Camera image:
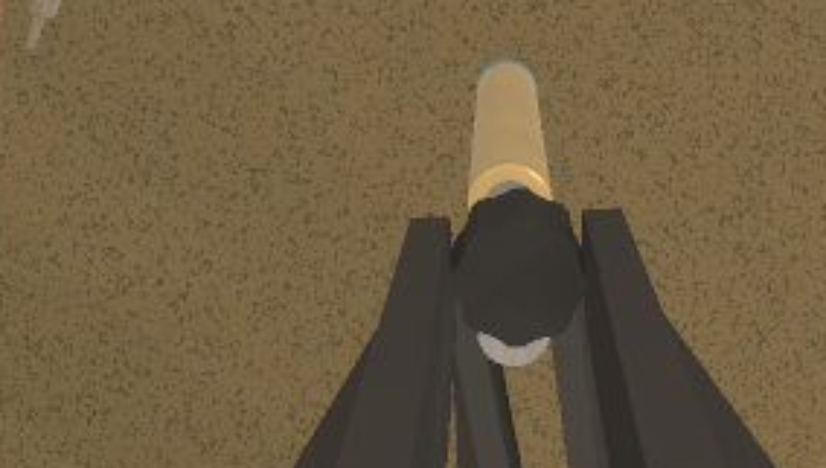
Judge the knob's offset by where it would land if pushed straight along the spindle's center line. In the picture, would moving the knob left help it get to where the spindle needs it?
Yes
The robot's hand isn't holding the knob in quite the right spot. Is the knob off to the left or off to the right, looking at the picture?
It's off to the right.
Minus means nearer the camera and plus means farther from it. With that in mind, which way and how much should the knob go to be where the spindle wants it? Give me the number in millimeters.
+12.0 mm
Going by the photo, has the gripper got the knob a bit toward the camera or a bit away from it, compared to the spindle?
A bit toward the camera, 12.0 mm.
